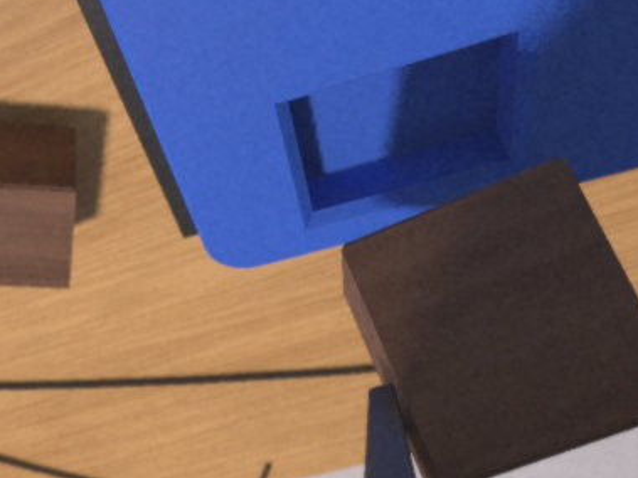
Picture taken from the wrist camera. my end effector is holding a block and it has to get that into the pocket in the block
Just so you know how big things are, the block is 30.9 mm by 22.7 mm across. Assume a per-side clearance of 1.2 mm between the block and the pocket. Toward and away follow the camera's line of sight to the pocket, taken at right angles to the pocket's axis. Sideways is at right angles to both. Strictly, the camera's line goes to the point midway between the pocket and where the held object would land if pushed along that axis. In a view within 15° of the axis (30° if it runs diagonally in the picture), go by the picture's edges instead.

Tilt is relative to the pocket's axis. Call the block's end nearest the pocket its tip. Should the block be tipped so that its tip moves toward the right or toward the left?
Its tip should move toward the right.

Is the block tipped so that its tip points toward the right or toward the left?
Its tip points toward the left.

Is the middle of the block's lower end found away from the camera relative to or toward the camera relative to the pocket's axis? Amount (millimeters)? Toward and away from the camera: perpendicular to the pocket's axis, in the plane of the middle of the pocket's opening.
Away, 3 mm

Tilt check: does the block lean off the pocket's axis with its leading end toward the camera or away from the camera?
Toward

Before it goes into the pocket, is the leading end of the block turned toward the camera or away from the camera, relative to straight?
toward

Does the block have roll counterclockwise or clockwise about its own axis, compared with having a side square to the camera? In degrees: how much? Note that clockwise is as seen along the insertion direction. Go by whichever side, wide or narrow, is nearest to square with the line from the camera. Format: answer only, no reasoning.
Clockwise, 13°
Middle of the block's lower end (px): [438, 228]
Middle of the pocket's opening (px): [407, 139]
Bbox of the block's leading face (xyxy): [344, 157, 553, 285]
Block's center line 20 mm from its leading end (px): [495, 349]
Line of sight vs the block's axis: 74°
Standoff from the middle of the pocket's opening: 17 mm
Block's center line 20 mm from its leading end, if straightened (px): [477, 336]
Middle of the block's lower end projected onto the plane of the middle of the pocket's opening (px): [411, 151]
